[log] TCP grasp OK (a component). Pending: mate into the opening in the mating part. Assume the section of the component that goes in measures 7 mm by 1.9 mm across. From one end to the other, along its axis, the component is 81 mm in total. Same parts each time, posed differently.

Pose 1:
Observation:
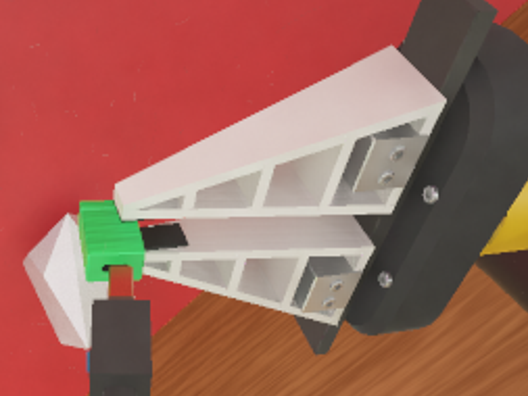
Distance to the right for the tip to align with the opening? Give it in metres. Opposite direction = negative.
-0.002

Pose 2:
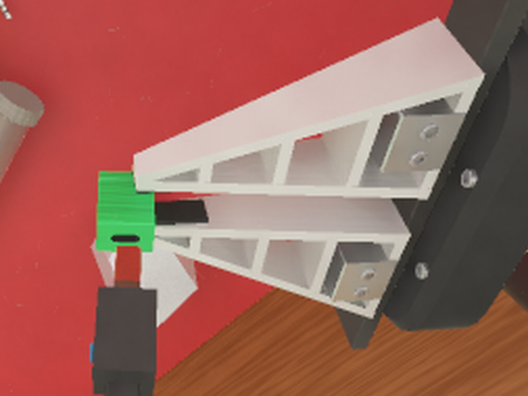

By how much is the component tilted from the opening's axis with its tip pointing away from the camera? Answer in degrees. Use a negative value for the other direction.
-7

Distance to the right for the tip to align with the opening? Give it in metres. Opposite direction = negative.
-0.001

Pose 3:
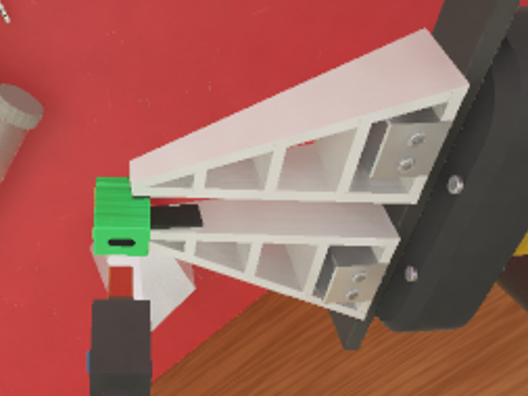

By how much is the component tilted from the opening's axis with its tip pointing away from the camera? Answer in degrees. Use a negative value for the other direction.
0

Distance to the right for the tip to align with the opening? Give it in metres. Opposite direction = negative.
0.000

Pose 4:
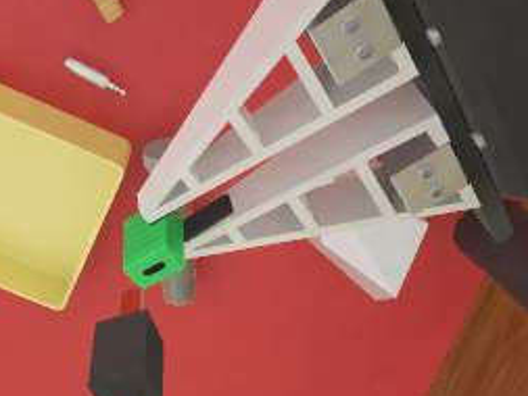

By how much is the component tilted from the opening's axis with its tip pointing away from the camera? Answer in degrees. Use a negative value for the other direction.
7

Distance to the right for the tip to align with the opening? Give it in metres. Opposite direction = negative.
0.006

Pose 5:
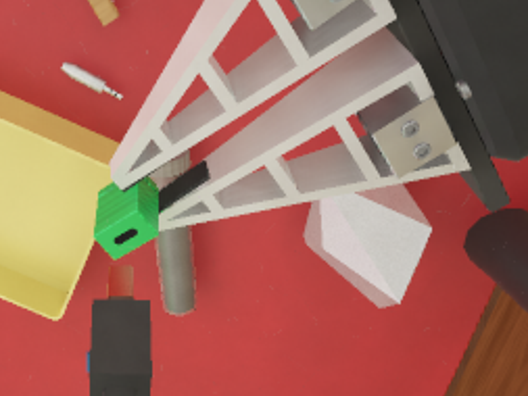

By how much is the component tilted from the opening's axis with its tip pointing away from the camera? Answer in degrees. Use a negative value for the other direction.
-4

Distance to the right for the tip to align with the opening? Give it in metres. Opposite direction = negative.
0.001

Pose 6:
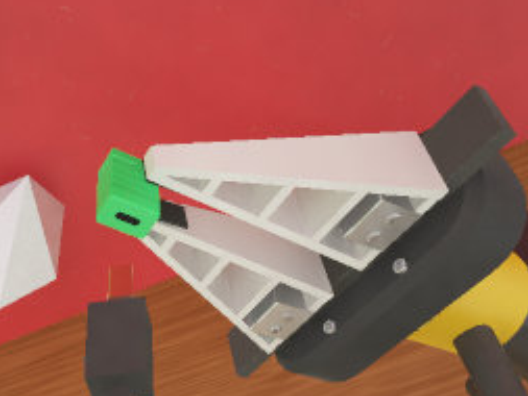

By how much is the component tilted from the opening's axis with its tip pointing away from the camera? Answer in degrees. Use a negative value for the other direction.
0

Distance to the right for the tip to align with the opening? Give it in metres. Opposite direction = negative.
0.002

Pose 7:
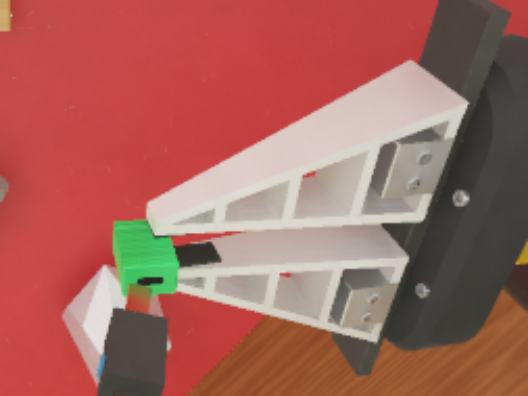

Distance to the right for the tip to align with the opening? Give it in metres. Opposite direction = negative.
0.003

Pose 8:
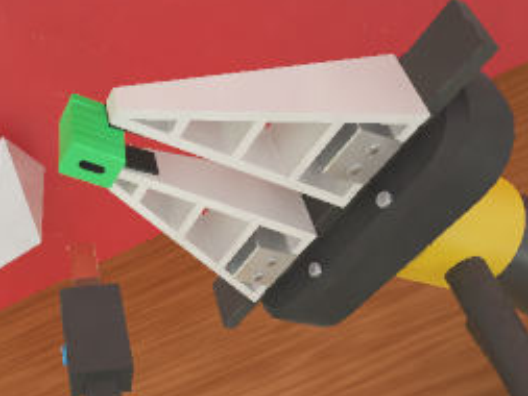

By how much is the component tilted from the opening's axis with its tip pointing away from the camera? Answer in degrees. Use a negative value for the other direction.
-6

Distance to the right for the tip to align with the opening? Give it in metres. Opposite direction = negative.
0.003
